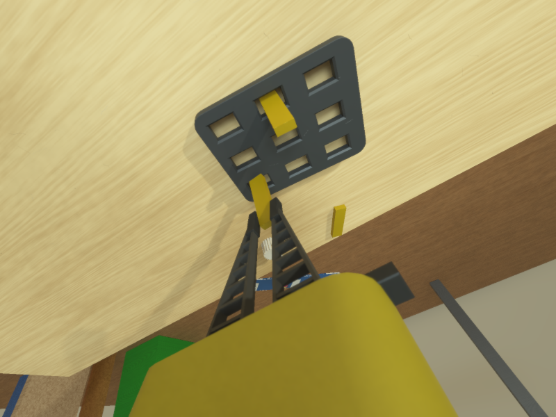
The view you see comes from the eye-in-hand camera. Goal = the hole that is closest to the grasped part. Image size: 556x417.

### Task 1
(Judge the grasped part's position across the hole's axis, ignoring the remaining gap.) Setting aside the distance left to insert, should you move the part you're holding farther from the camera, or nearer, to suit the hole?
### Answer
Farther
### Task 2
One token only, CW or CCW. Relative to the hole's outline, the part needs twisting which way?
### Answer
CW
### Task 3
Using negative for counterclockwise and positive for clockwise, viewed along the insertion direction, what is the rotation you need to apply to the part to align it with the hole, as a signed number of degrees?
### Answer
+11°
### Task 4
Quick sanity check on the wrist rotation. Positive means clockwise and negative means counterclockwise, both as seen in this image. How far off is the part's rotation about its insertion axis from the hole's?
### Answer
-11°
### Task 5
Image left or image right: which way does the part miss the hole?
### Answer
Image left
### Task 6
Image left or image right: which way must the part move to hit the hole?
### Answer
Image right
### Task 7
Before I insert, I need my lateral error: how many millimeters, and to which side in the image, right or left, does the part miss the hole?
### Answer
1.7 mm, left
